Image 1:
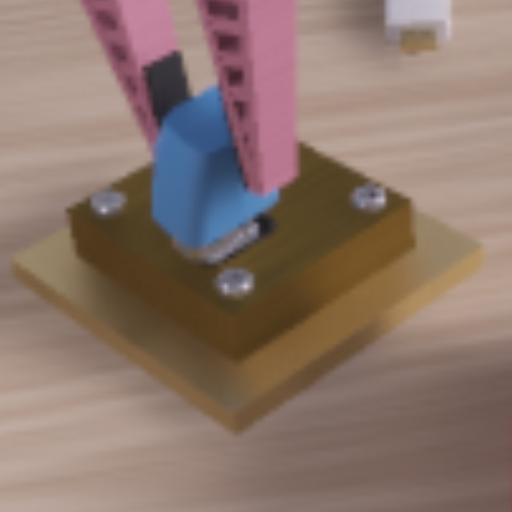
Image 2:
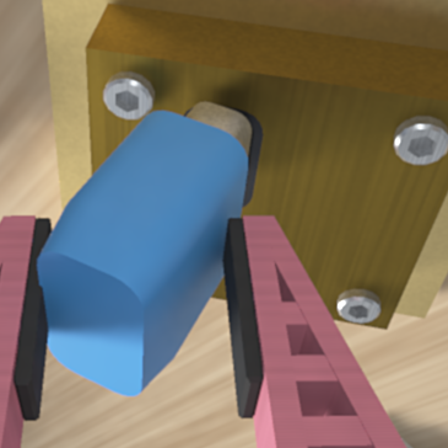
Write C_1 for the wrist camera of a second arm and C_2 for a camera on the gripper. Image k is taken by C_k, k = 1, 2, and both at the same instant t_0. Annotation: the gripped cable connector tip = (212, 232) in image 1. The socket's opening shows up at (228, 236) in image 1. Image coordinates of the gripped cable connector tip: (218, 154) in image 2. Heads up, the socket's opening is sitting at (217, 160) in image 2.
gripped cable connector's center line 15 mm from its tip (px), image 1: (218, 174)
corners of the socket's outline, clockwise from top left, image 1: (180, 246), (245, 207), (276, 225), (210, 265)
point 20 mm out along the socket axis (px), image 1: (216, 141)
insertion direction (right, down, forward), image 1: [0.07, 0.82, 0.57]
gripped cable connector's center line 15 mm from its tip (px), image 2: (162, 231)
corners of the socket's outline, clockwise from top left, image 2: (190, 109), (256, 119), (242, 207), (183, 197)
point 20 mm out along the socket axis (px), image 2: (191, 280)
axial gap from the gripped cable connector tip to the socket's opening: 2.5 mm
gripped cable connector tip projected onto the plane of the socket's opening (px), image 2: (221, 142)
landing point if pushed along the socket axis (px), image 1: (214, 244)
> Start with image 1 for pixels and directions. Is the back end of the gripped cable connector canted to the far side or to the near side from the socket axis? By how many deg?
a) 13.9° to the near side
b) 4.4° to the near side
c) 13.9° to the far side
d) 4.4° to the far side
a
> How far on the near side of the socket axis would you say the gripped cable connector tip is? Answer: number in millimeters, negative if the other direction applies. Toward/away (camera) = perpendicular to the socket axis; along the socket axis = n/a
1.8
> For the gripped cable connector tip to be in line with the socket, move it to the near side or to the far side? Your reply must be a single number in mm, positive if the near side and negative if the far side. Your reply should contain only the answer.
-1.8
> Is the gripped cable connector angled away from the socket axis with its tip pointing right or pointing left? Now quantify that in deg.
8.4° left
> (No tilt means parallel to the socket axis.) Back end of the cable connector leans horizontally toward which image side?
Right
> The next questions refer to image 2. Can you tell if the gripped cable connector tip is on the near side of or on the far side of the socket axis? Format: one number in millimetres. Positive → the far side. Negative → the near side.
-3.2
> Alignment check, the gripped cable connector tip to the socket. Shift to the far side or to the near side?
far side
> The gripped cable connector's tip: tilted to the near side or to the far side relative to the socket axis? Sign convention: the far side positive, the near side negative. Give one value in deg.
0.2
